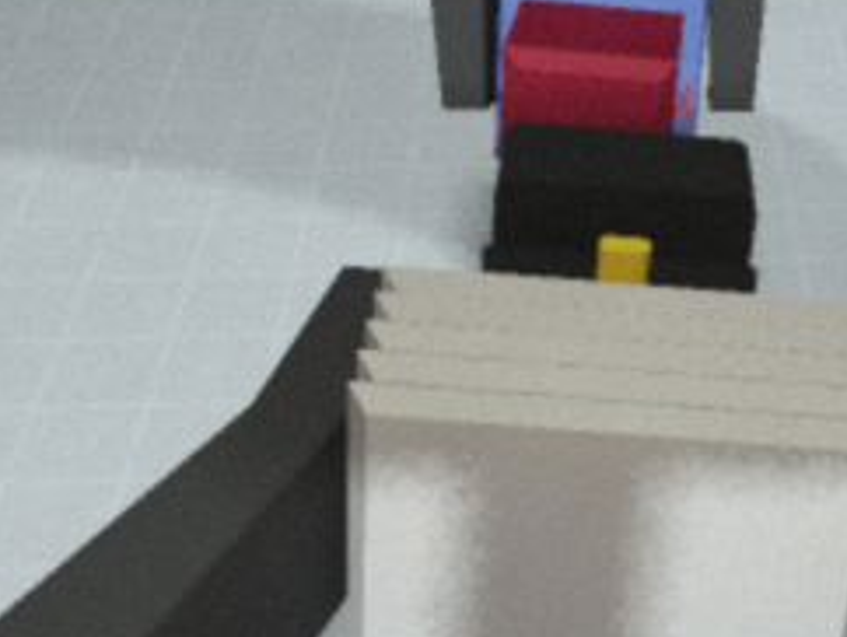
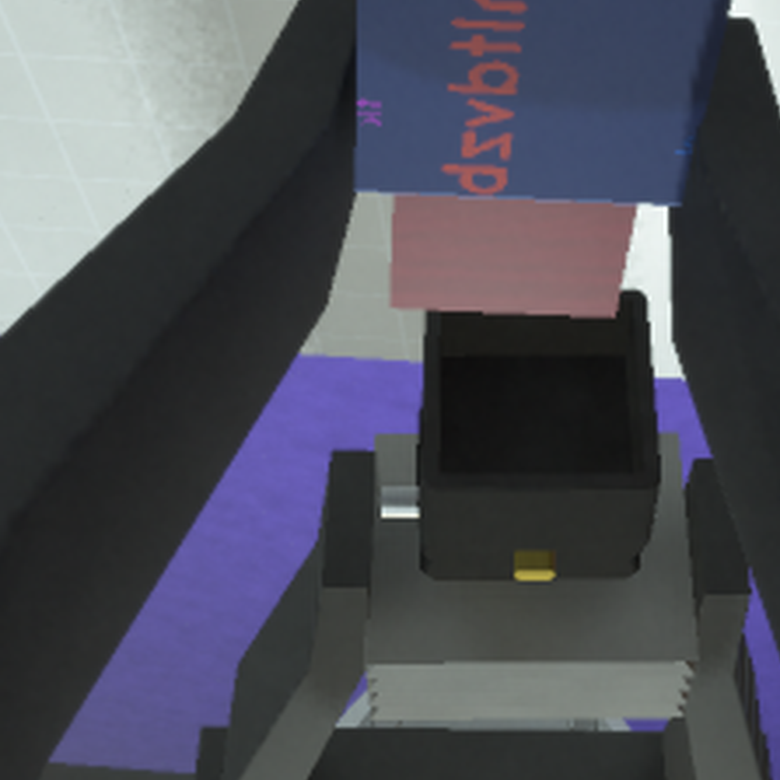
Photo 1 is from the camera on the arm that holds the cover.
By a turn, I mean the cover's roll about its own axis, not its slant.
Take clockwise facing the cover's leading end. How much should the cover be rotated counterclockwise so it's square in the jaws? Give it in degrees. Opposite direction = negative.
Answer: 0
